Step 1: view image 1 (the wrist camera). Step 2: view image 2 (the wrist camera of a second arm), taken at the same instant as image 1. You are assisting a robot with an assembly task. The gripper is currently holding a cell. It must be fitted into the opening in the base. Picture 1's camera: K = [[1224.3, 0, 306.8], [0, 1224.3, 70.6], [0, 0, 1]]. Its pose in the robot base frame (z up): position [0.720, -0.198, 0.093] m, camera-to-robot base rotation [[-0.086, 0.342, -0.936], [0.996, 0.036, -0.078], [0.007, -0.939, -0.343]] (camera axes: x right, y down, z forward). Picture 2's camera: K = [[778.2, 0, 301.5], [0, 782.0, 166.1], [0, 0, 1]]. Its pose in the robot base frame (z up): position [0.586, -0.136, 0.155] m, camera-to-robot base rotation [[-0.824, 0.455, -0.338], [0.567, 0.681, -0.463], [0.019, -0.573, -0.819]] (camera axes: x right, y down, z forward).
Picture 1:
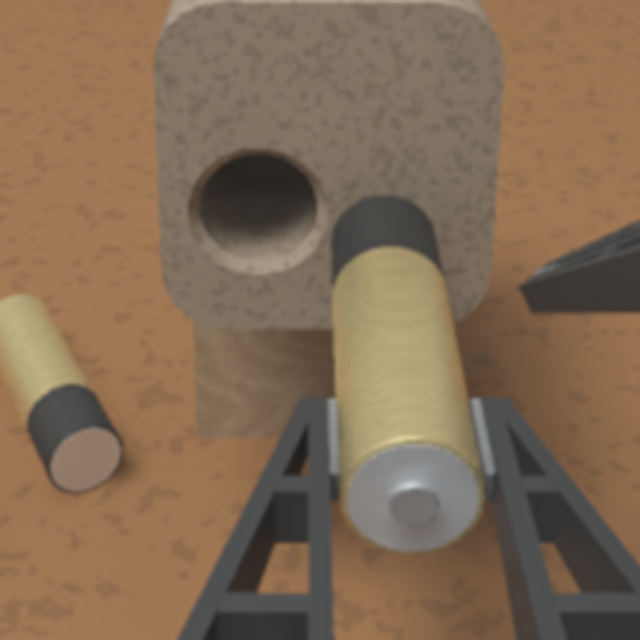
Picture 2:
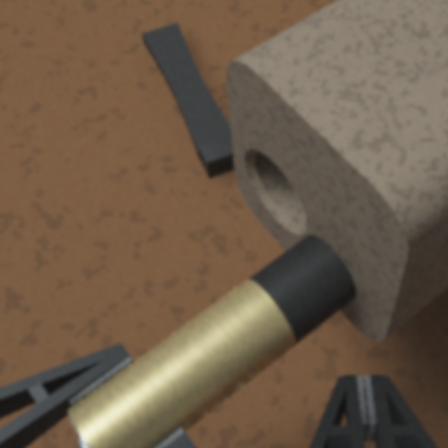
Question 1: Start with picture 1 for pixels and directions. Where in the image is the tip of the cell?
(383, 240)

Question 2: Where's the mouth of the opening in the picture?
(258, 212)

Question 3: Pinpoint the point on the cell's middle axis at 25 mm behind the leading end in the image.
(392, 320)

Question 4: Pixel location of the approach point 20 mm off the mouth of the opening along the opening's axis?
(253, 269)

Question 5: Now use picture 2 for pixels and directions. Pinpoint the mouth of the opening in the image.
(275, 192)

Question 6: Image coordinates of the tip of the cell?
(331, 266)

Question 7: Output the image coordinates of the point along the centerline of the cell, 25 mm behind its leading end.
(246, 330)

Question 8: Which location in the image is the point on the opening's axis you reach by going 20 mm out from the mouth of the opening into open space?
(207, 238)

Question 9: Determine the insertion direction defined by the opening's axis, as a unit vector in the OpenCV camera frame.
[0.77, -0.51, 0.38]

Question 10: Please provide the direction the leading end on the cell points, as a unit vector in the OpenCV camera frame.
[0.77, -0.53, 0.36]

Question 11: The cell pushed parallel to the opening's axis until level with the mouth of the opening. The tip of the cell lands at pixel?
(332, 265)

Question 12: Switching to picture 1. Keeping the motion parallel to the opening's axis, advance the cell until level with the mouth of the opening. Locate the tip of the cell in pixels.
(382, 239)

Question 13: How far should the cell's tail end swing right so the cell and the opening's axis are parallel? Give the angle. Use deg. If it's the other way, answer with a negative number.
0

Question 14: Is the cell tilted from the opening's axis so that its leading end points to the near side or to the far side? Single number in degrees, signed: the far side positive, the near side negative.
-1

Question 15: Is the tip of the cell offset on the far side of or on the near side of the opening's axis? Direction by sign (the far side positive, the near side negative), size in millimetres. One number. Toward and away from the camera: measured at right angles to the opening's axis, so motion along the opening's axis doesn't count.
5.9

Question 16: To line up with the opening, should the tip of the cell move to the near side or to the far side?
Near side

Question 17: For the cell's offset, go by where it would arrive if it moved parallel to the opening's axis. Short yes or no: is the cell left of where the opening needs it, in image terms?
No

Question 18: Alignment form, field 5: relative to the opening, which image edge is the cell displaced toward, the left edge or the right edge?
Right edge
